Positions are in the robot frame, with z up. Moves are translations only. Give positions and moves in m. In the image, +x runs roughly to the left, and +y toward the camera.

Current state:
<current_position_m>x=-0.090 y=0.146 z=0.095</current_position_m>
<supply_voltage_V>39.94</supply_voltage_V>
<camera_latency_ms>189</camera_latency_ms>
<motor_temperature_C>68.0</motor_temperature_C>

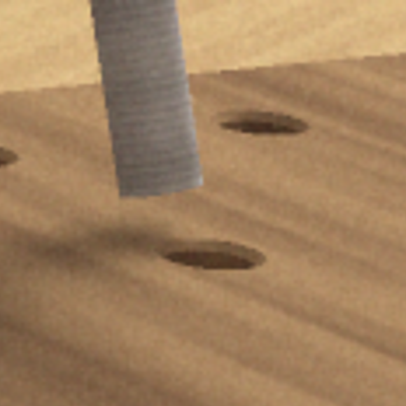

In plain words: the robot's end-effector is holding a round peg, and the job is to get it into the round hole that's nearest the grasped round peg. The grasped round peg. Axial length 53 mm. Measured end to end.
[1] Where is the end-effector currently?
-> x=-0.090 y=0.146 z=0.095
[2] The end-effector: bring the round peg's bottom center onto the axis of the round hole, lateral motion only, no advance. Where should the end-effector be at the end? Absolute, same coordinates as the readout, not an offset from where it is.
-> x=-0.094 y=0.150 z=0.095
